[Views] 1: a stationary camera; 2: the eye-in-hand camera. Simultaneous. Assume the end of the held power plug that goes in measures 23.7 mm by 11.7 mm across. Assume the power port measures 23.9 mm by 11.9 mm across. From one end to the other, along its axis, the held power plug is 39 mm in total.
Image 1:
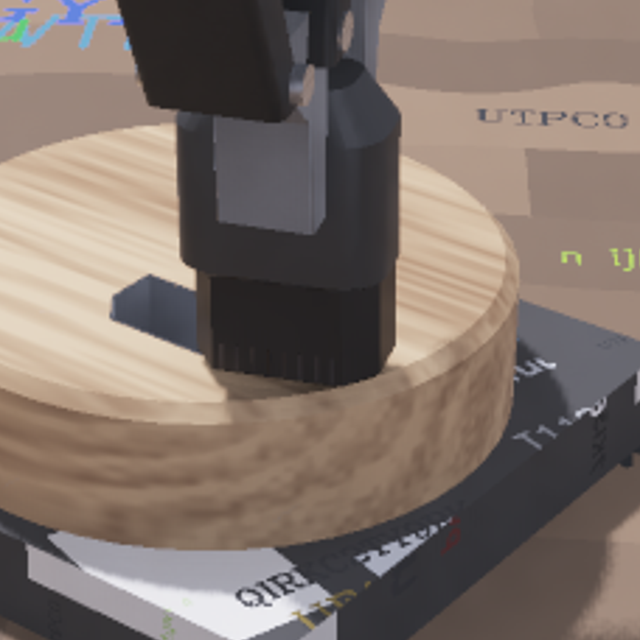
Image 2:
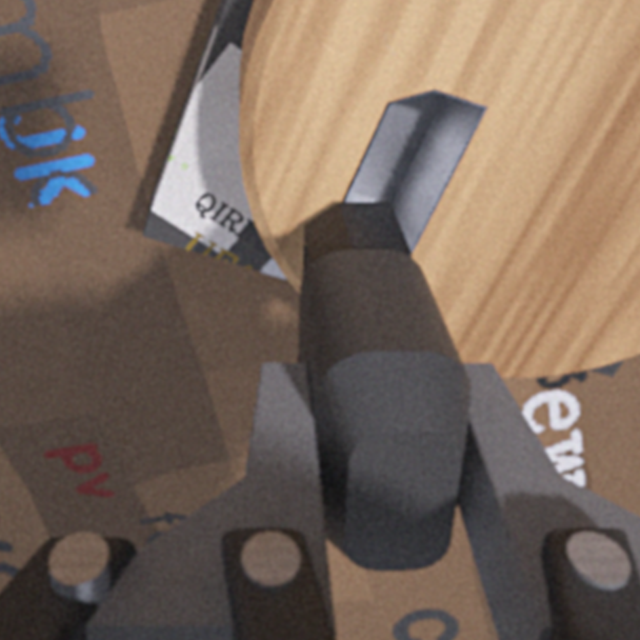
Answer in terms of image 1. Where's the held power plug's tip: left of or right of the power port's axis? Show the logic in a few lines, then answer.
Leading end at [290, 357], power port at [192, 320]
Gap along the axis ≈ 1.7 mm
Pushed straight in, it lands at [290, 369]
Its miss has a component of 98.4 px right
Scale that way ≈ 7.89 px/mm
Offset = 98.4 / 7.89 = 12.5 mm
Final answer: Right

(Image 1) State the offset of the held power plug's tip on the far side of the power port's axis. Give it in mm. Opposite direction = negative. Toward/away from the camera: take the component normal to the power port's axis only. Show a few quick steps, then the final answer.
Image 1: leading end at [290, 357], power port at [192, 320]
Image 2: leading end at [343, 274], power port at [405, 171]
Let g be the gap along the axis, d the offset away from image 1's camera, and s the offset to the right in image 1
s ≈ 12.5 mm
In image 1 it looks -4.7 mm out along the axis: 0.87 g + 0.5 d - 0.01 s = -4.7
In image 2 it looks -13.7 mm across the axis (right is positive): 0.99 d - 0.11 s = -13.7
Solving: g = 1.9 mm, d = -12.4 mm
Final answer: -12.4

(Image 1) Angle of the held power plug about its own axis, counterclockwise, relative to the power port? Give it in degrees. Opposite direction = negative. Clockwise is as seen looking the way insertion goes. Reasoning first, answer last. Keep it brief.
Across its leading end, its midline runs from [200, 344] to [382, 370]
Matched to the power port, that would run from [215, 331] to [368, 384]
So it's rolled about 20° counterclockwise
Final answer: 20
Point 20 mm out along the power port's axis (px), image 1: [190, 182]
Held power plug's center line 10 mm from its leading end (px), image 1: [289, 286]
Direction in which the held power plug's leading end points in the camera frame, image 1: [0.05, 0.89, 0.45]
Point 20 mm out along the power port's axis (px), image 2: [439, 253]
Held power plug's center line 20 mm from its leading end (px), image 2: [367, 370]
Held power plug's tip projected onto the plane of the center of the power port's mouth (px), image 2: [341, 267]

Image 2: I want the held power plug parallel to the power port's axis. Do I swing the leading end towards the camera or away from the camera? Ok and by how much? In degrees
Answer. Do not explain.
1 degree towards
